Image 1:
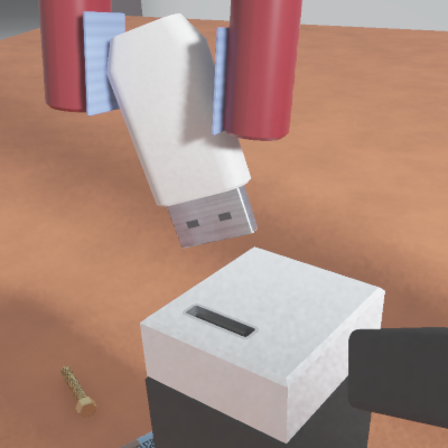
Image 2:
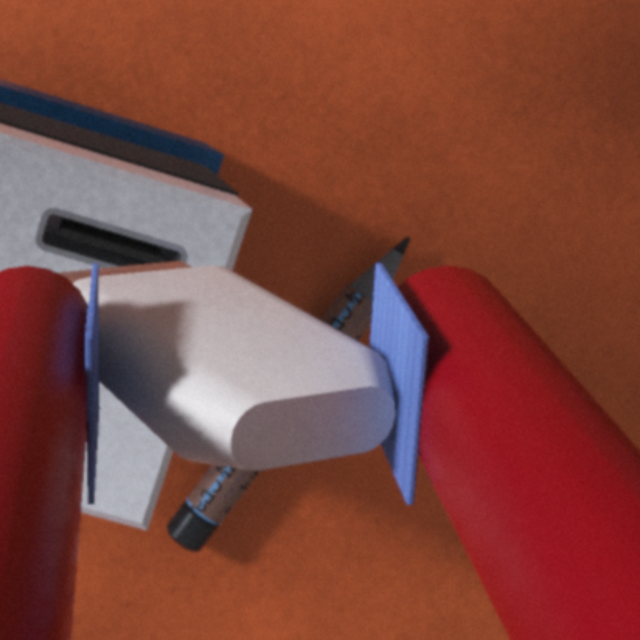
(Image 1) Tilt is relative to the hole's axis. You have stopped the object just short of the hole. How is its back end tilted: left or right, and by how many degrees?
Left, 16°
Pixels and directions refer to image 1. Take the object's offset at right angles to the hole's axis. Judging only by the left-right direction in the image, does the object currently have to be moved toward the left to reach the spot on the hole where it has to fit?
Yes
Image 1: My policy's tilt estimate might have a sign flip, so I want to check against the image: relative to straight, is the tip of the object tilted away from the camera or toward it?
The tip is tilted toward the camera.
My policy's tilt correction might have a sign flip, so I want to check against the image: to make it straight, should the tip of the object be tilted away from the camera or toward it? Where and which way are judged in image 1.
The tip should be tilted away from the camera.
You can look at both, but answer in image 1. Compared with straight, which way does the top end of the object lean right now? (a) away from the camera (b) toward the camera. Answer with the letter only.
a
